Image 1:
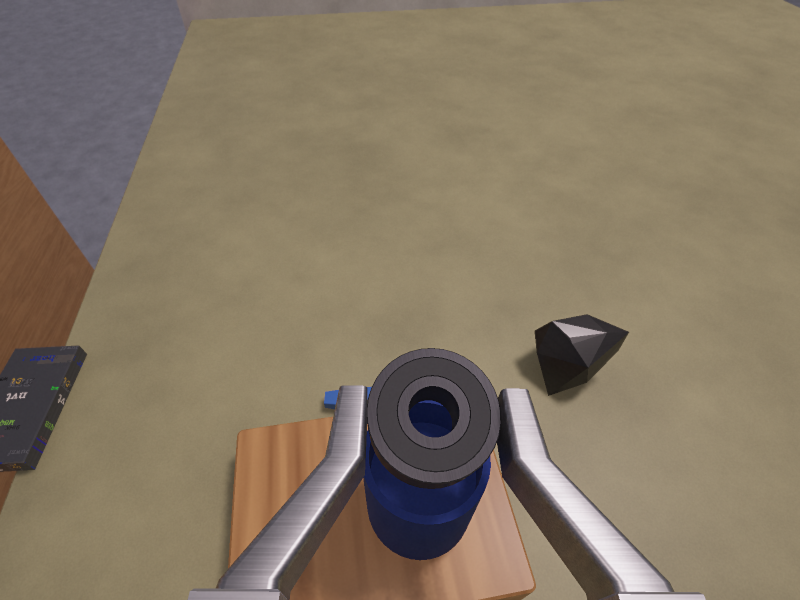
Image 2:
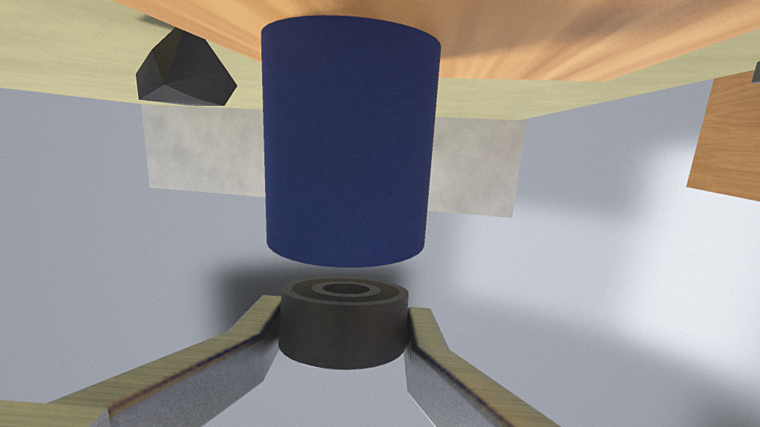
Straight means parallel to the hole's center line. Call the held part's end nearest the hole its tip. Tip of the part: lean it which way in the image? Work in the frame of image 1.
Right
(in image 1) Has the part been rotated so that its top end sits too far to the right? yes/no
yes
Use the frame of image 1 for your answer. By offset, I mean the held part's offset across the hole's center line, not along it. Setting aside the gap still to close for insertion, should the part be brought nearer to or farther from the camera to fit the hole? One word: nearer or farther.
nearer
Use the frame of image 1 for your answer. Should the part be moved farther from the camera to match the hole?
No
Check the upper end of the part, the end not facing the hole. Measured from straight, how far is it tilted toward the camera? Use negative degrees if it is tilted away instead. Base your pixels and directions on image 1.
13°
